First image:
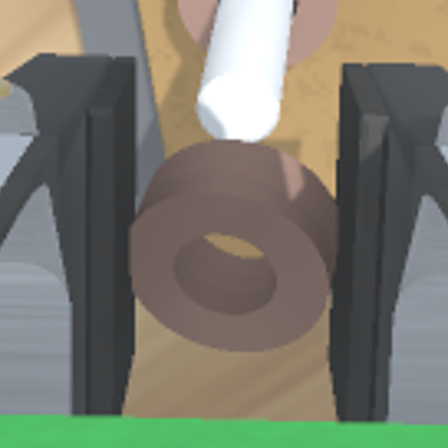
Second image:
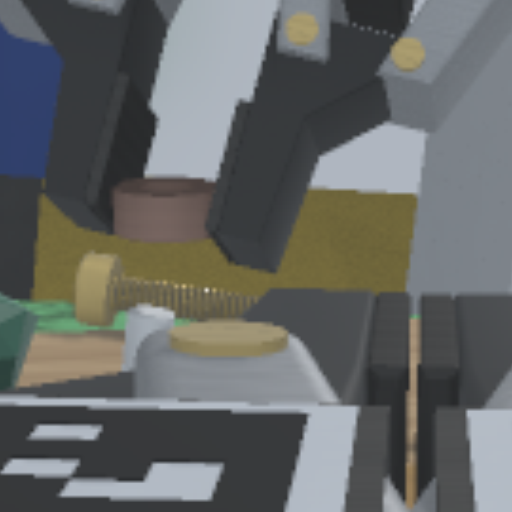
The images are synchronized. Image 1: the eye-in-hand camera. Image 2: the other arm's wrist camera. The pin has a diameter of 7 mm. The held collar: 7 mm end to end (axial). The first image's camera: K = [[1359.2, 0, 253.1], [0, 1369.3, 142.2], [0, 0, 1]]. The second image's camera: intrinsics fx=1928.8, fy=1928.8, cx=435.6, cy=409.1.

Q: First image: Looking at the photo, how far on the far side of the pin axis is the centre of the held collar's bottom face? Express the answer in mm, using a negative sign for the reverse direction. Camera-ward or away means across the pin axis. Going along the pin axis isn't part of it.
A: 1
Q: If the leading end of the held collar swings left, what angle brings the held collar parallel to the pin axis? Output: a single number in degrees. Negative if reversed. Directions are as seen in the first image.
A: 6
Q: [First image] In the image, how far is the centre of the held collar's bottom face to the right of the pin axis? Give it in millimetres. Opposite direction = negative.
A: 2
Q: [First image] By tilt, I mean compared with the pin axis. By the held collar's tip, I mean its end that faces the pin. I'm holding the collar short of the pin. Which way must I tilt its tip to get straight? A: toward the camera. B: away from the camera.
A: B
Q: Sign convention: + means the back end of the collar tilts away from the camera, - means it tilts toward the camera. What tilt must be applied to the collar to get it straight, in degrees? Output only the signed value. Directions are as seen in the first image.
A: -4
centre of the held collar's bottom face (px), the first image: (243, 218)
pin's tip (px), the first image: (236, 113)
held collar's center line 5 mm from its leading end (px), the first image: (229, 261)
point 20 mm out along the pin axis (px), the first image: (209, 263)
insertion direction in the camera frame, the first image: [0.09, -0.56, 0.83]
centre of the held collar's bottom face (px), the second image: (168, 232)
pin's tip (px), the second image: (151, 310)
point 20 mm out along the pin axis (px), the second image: (164, 175)
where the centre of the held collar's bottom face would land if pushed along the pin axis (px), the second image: (160, 314)
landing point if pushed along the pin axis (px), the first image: (256, 131)
